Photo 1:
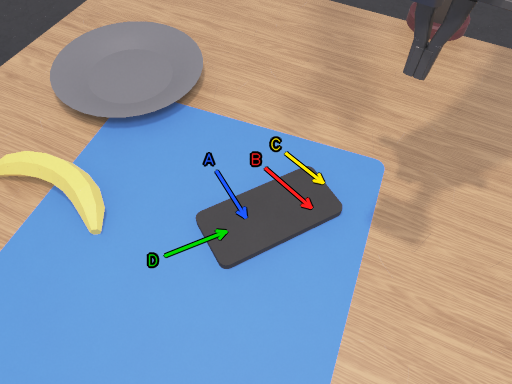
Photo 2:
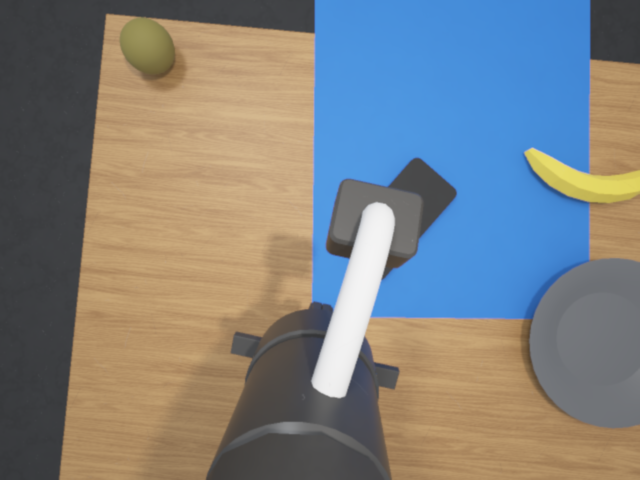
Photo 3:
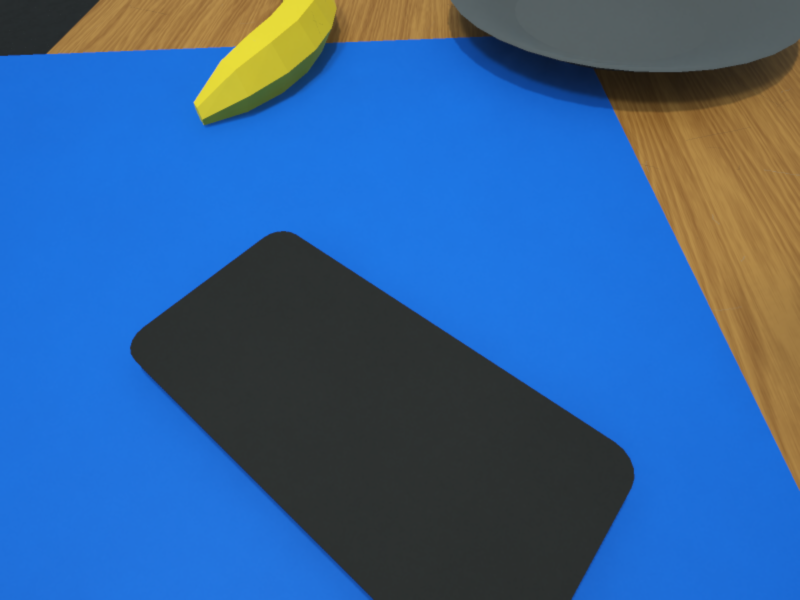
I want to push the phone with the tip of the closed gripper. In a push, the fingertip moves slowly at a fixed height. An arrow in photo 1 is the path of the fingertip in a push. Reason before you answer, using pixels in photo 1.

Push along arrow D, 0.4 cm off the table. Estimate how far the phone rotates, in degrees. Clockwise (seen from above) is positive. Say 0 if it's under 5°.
Center of mass: [269, 213]
Path: [165, 255] to [225, 231]
The line of the push goes through the center of mass.
That leaves almost no lever to turn it.
Answer: 0
